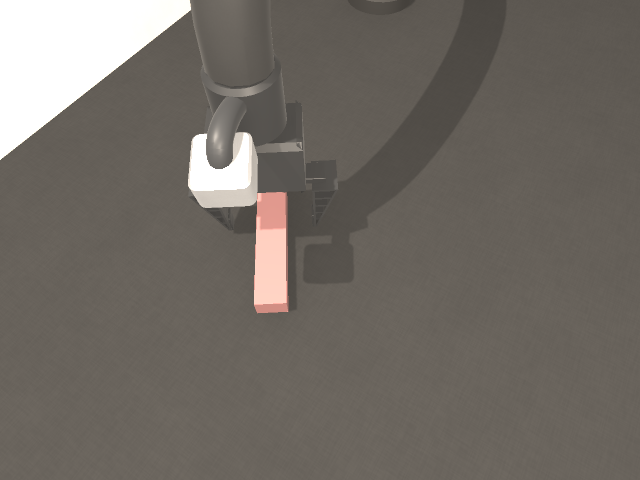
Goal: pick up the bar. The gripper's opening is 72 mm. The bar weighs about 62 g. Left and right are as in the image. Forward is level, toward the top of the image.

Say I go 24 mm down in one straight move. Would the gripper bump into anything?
Yes.
